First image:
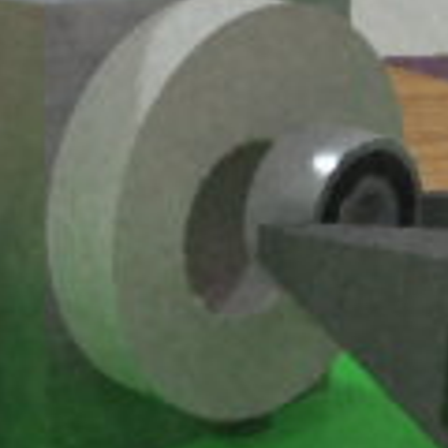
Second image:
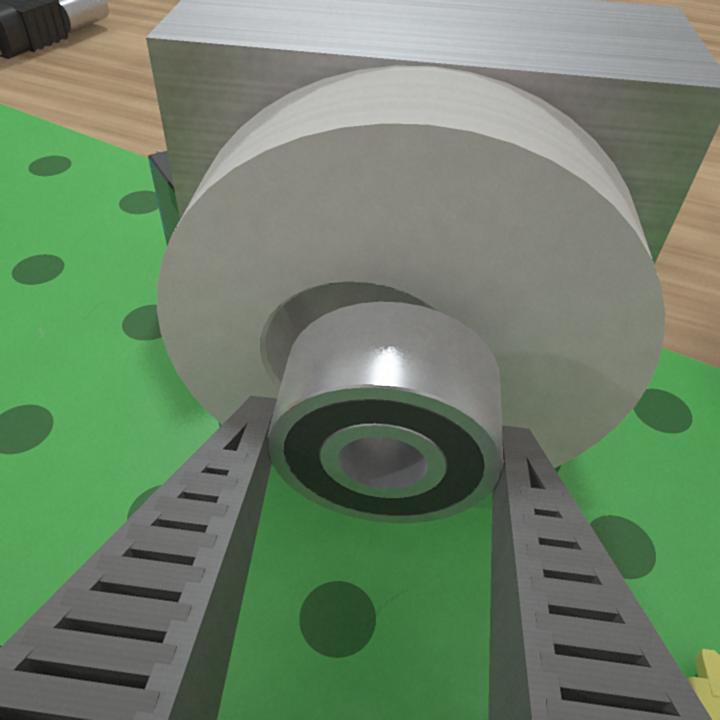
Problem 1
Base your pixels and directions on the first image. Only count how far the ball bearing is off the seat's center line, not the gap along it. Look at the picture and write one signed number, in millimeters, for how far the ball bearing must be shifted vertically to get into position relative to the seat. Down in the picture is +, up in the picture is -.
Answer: +7.4 mm

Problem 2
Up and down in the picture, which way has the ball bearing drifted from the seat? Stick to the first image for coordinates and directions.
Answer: Up

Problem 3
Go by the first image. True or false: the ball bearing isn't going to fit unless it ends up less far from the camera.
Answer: True

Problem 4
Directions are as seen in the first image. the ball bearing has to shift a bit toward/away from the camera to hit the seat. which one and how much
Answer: toward, 3.6 mm

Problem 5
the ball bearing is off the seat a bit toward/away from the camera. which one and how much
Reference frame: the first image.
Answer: away, 3.6 mm
